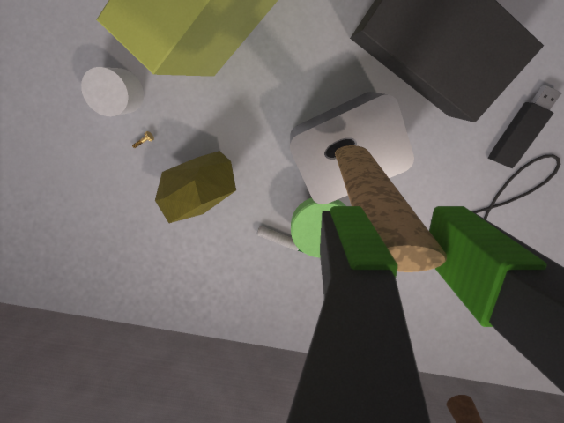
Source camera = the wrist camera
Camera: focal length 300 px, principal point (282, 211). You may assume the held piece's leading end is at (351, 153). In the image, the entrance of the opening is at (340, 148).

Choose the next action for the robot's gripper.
Tilt the held piece's rear end 3° right, pivoting on its tip. Roll it 25° counterclockwise, as seen from its rear end. Move the held piece 3.2 mm left and 1.7 mm down in the image. Then push it straight in.
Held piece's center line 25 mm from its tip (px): (358, 166)
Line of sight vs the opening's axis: 15°
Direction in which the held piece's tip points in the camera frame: [0.08, -0.42, 0.90]
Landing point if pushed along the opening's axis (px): (345, 146)
